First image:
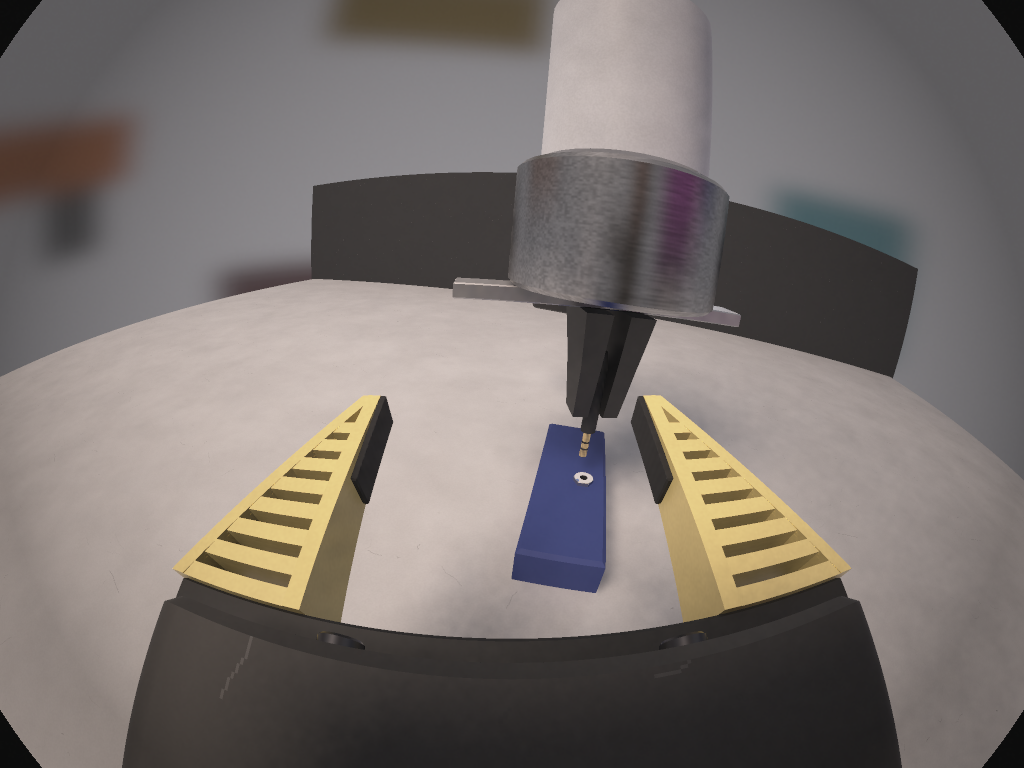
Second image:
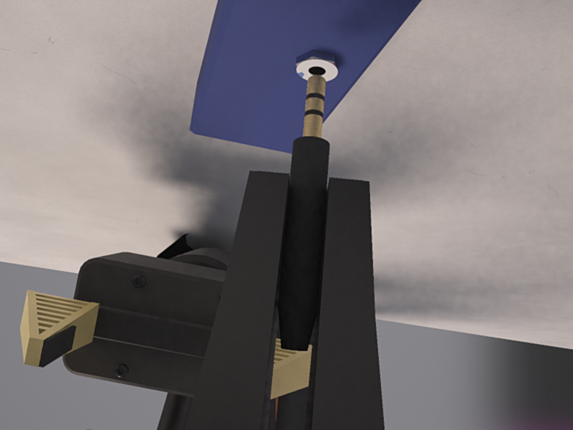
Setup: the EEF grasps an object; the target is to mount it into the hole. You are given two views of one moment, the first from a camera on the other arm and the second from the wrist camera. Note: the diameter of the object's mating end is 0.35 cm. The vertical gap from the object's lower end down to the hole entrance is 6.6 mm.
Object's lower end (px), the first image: (582, 456)
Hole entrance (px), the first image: (583, 477)
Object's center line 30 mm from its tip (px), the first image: (594, 398)
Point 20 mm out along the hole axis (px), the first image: (591, 440)
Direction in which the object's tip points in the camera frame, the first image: [-0.09, 0.92, 0.37]
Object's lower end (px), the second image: (317, 78)
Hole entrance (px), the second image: (317, 70)
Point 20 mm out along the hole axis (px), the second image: (308, 158)
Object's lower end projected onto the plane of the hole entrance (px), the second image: (319, 48)
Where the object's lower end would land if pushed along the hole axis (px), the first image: (580, 467)
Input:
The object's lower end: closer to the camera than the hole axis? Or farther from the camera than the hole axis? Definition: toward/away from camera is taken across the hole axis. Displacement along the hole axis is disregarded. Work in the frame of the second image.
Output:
Closer
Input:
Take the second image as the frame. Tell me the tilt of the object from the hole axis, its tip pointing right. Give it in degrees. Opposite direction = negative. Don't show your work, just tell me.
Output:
0
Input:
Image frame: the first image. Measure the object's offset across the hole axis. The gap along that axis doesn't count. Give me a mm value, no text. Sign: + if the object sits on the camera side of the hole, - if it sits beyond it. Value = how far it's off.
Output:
-7.7
